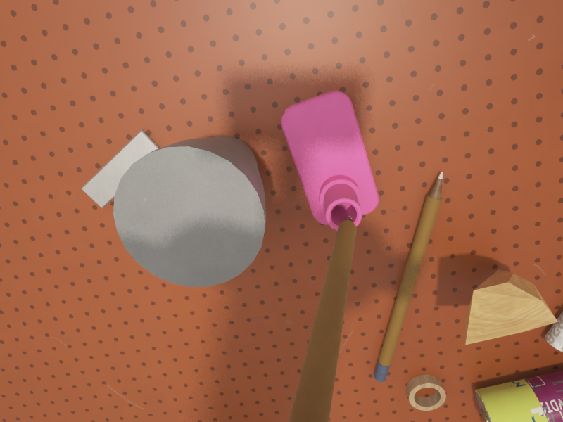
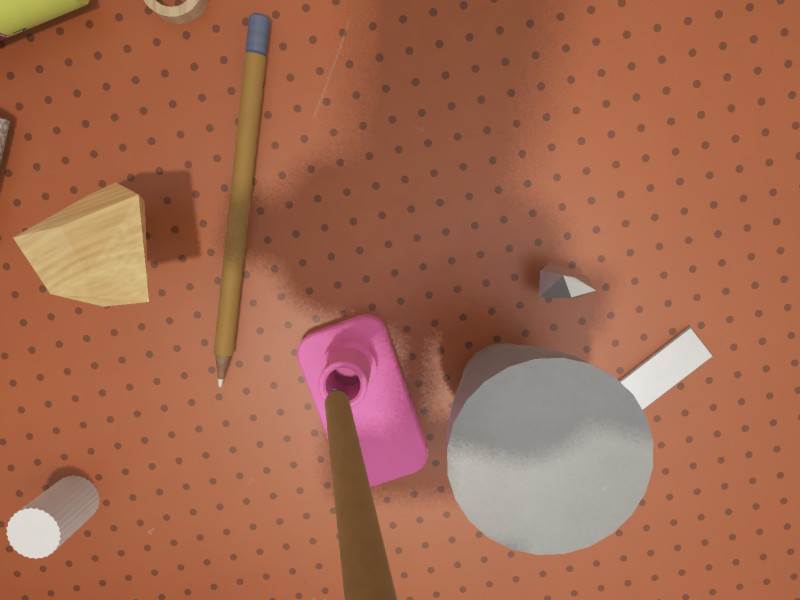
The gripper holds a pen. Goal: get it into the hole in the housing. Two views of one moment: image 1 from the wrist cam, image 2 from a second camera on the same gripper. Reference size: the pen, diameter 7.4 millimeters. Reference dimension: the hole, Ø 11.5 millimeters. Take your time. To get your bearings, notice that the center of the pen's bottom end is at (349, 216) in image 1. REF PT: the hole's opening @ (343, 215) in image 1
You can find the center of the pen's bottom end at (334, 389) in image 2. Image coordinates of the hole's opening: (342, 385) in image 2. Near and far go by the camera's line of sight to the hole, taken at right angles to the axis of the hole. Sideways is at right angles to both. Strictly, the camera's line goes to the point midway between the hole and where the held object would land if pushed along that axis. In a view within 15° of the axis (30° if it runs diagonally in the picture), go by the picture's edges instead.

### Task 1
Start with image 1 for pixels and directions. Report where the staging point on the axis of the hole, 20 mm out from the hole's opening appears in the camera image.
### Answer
(348, 235)

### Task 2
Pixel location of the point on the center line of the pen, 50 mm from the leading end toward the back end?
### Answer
(338, 274)

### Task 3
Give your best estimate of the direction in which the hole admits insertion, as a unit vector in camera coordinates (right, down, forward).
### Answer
[0.06, -0.38, 0.92]

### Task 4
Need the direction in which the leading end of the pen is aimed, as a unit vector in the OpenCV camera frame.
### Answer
[0.23, -0.35, 0.91]

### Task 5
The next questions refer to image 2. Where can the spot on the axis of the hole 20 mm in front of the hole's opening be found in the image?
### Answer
(335, 405)

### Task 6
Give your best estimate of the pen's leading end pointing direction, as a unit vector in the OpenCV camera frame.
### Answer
[-0.16, -0.14, 0.98]

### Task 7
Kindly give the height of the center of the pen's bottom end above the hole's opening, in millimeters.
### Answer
2.3 mm

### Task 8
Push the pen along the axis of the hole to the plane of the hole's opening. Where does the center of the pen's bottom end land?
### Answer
(335, 387)

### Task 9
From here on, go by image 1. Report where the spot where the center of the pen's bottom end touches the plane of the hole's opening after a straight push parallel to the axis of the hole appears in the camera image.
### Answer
(349, 214)

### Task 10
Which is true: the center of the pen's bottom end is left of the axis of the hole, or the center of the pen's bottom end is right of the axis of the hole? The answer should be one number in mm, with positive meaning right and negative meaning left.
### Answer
2.3

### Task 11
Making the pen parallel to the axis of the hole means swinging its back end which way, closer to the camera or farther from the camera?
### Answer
Farther

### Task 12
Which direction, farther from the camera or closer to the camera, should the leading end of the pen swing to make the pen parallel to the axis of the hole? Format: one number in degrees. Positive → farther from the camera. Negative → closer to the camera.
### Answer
-3.3

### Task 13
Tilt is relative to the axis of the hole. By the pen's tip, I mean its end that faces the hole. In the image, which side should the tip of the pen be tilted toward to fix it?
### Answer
Left

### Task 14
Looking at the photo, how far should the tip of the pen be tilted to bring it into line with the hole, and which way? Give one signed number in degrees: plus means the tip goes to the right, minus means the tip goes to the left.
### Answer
-9.1°
